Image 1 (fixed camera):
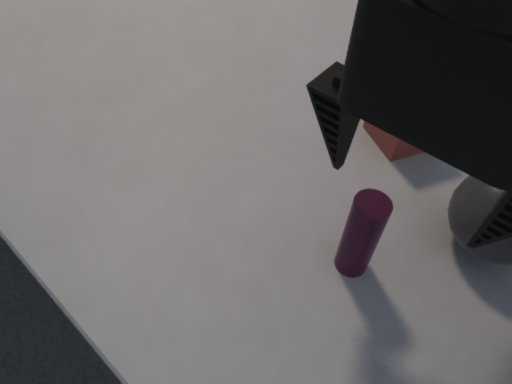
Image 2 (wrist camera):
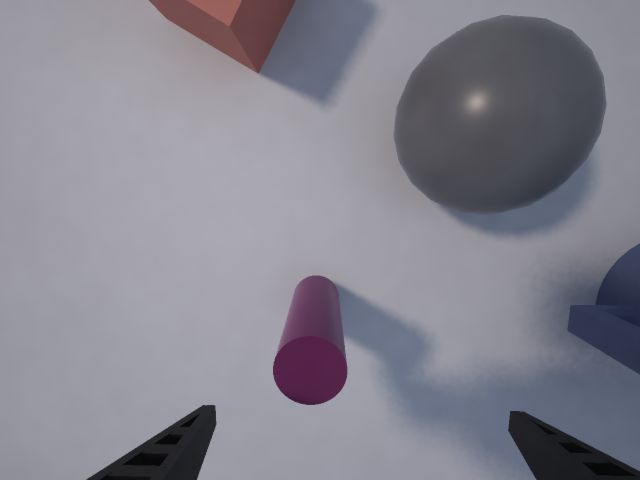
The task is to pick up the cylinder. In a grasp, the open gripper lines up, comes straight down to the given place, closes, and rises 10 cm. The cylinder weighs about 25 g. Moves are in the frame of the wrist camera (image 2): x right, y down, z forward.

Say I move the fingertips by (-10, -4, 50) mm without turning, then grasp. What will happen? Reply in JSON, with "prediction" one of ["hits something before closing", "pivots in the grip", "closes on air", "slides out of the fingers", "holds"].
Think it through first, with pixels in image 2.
Open fingertips: (229, 341) and (414, 344)
Their height above the table: 35 mm
Way in: clear.
The fingers overlap it by 34 mm from their tips.
Width at the pads: 23 mm
Once gripped, the pads press on it head-on.
Weight: about 25 g
Center of mass: (313, 325), 8 mm horizontally from the middle of where it's gripped
The pads can hold that.
Answer: {"prediction": "holds"}
